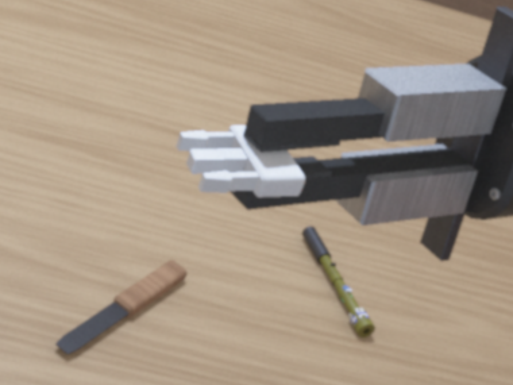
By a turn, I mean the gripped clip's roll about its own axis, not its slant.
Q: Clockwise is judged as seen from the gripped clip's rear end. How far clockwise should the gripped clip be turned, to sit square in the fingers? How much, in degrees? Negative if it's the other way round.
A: 9

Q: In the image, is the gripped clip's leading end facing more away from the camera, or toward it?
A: Toward

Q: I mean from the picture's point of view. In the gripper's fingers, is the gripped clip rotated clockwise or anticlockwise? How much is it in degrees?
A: 9° clockwise
